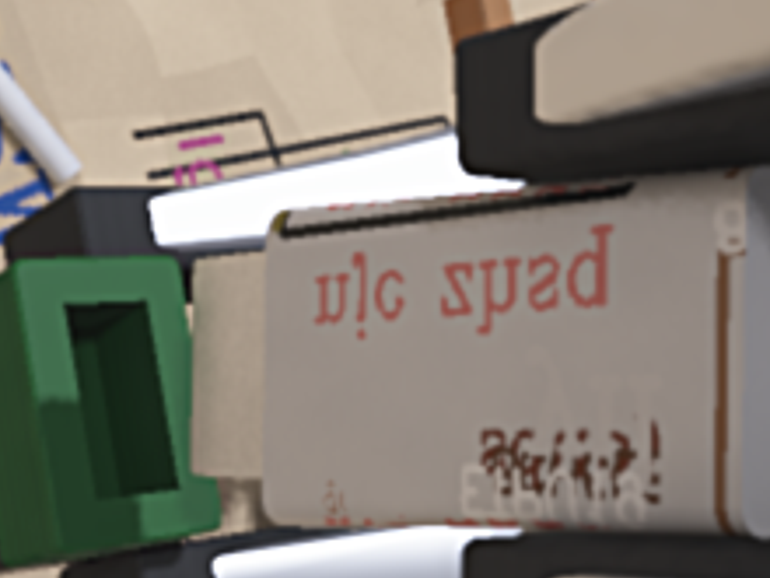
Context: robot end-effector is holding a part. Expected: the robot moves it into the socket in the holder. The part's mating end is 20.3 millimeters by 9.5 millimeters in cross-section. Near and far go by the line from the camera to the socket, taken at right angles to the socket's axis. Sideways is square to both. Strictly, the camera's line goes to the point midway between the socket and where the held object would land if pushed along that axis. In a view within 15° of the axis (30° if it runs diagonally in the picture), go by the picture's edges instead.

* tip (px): (232, 368)
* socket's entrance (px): (122, 397)
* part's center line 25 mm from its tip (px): (394, 364)
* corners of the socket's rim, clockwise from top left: (63, 303), (147, 299), (180, 489), (96, 500)
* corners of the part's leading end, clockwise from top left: (193, 265), (272, 272), (270, 468), (190, 469)
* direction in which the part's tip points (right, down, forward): [-0.65, -0.01, 0.76]
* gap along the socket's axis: 19.1 mm
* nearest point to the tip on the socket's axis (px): (217, 359)
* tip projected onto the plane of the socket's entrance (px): (137, 406)
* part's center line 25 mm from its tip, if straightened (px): (386, 307)
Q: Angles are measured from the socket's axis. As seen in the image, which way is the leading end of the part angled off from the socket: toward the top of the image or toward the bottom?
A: top
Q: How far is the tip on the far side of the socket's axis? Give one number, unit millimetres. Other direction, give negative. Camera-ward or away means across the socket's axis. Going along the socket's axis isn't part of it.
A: 1.2
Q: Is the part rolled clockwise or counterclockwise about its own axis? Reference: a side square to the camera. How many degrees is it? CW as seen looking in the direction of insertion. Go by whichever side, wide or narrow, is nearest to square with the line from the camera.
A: 3.2° clockwise
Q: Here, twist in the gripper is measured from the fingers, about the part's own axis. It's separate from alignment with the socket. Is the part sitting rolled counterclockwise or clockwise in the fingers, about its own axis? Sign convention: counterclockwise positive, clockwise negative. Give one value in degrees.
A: -0.9
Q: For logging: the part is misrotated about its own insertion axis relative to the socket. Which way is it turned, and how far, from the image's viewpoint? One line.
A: clockwise 5.4 degrees
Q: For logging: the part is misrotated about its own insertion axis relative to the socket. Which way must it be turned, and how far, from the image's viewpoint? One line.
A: counterclockwise 5.4 degrees
